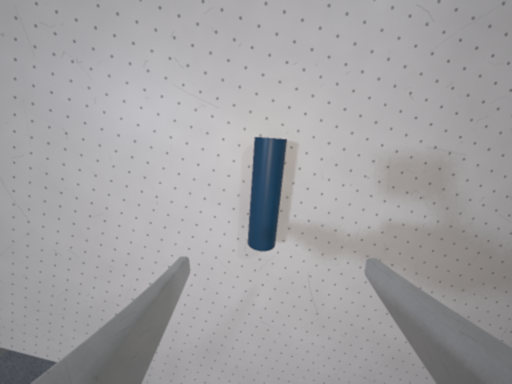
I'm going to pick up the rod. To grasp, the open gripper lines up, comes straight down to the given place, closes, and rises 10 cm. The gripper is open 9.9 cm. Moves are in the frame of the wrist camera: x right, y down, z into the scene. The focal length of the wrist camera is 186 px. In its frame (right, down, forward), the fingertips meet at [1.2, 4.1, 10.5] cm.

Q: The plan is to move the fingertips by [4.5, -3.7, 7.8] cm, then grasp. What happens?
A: A finger hits the rod on the way in.

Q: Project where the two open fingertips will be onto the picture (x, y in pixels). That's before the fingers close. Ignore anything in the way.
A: [263, 195] and [364, 196]

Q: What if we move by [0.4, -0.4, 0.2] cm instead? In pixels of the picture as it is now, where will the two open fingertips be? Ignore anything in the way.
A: [197, 256] and [369, 257]

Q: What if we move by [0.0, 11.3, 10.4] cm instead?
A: [222, 328] and [310, 329]
